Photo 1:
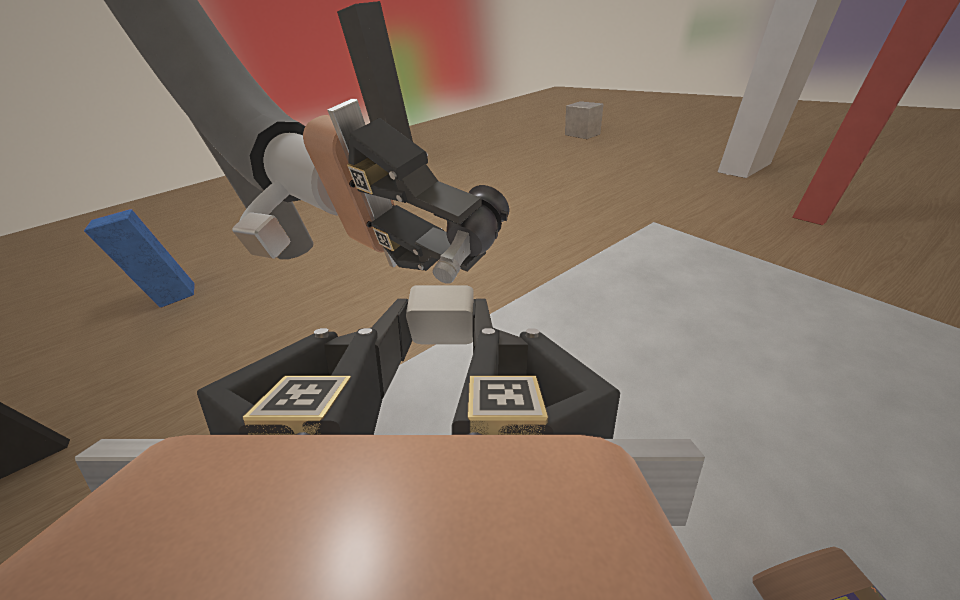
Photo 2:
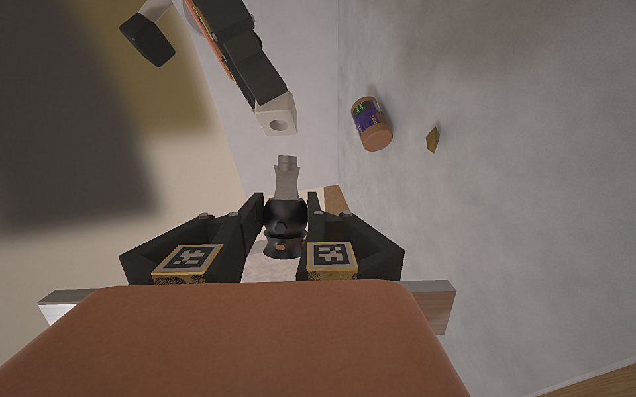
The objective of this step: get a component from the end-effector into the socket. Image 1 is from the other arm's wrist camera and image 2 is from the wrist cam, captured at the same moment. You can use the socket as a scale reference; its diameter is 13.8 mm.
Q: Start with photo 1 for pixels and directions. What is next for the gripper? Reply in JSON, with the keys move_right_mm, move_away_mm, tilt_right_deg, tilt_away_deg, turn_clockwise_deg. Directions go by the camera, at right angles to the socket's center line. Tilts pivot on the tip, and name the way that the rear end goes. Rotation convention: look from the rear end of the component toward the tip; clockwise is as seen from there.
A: {"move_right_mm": 3.1, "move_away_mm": -8.2, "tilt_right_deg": -22, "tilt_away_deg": 10, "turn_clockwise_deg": 0}
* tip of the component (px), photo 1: (442, 275)
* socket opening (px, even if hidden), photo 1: (445, 303)
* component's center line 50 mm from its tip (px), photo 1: (477, 221)
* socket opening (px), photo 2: (278, 125)
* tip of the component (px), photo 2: (287, 156)
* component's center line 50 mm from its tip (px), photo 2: (285, 227)
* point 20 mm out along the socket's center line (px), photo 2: (278, 150)
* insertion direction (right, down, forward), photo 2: [-0.03, -0.96, 0.27]
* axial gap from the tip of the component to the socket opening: 27.5 mm
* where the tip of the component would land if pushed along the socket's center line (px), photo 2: (287, 121)
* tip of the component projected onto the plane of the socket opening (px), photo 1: (438, 313)
